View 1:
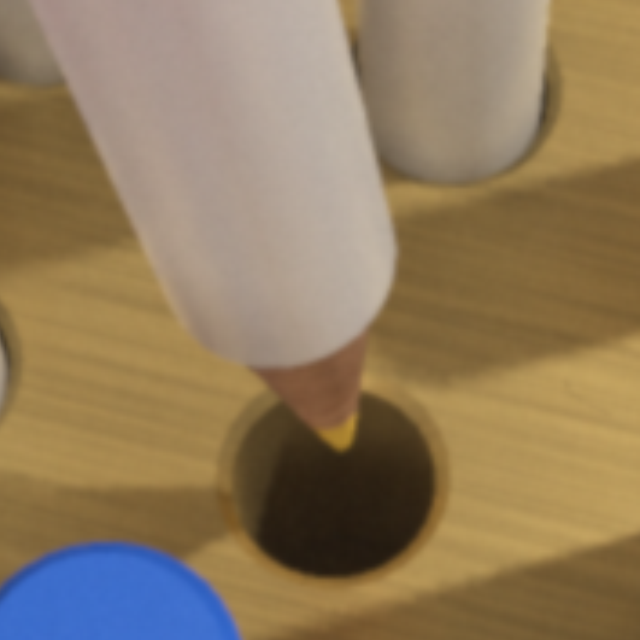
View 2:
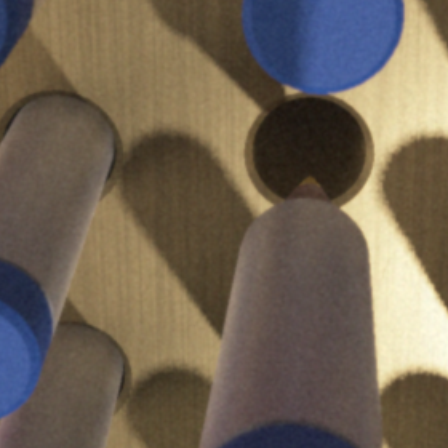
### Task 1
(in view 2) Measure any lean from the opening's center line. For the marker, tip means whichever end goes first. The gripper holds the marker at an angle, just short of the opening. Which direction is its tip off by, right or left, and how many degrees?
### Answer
Right, 2 degrees
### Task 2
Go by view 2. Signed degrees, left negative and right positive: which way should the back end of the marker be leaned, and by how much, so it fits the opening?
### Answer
+2°
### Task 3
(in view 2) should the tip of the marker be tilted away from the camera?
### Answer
no
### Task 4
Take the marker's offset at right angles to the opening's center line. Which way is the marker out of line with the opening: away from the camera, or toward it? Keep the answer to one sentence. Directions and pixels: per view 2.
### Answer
It is out of line away from the camera.
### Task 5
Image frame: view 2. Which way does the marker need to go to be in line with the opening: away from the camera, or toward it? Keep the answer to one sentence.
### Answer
It needs to go toward the camera.
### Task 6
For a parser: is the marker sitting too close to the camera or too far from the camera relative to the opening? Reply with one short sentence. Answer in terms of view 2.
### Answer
It is too far from the camera.
